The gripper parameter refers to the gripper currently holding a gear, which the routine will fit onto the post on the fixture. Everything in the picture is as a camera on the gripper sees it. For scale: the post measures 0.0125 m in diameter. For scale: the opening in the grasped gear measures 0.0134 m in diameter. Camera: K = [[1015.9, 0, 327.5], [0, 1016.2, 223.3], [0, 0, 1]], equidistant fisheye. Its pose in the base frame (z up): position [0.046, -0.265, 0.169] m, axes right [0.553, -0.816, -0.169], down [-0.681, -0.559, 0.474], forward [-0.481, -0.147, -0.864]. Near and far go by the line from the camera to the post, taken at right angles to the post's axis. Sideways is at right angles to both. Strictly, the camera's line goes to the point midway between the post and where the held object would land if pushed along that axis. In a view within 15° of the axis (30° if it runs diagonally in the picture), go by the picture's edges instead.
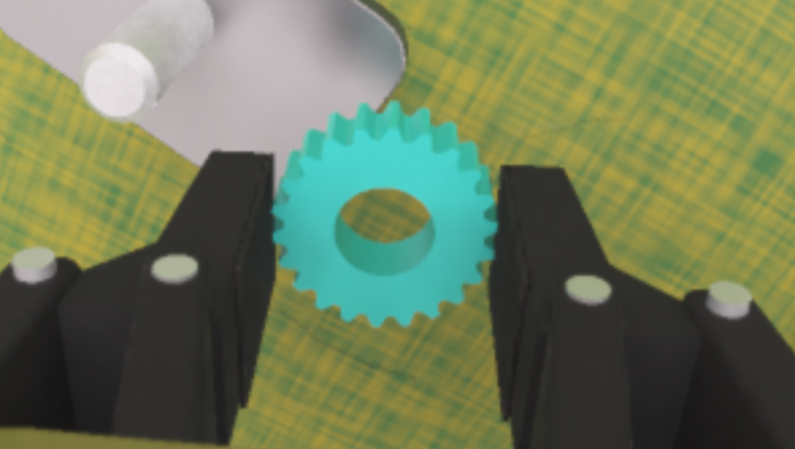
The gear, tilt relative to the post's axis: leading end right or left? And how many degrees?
left, 5 degrees
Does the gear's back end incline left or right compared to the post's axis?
right
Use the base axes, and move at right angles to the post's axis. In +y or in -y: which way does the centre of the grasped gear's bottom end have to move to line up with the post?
+y
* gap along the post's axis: 0.0041 m
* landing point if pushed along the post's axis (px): (389, 188)
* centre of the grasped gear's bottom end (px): (385, 201)
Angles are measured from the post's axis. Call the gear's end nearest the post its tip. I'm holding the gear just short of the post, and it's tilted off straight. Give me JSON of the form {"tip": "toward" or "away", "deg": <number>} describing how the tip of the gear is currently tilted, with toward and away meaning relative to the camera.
{"tip": "away", "deg": 3}
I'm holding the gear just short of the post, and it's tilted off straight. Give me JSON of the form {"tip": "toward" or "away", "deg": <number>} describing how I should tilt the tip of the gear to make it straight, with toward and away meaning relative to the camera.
{"tip": "toward", "deg": 3}
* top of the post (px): (114, 87)
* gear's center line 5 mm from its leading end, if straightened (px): (381, 218)
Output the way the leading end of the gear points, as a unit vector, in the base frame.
[-0.05, 0.08, -1.00]
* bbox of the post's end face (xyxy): [84, 56, 144, 116]
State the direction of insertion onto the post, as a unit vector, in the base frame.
[0.00, 0.00, -1.00]
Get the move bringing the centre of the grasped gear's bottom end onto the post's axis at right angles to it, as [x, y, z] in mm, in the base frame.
[-11.8, 40.8, 0.0]
